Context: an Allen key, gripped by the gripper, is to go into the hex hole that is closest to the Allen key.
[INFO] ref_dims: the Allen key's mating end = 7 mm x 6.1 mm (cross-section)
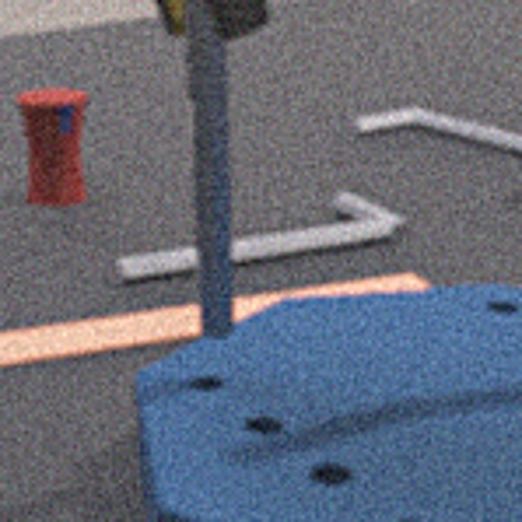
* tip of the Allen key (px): x=216, y=329
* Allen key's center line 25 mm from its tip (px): x=212, y=215
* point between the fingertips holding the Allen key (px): x=217, y=30
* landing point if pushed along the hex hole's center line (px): x=217, y=380
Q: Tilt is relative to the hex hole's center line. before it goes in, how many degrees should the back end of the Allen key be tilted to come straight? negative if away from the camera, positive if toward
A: -18°
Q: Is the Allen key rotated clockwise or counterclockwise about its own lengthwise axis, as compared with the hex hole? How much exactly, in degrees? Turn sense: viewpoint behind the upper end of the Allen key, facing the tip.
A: Can't tell exactly from this view: probably between 5 degrees clockwise and 37 degrees counterclockwise. A closer look or another angle would help.
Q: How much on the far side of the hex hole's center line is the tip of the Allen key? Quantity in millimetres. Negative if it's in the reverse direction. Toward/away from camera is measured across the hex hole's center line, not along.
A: 1.1
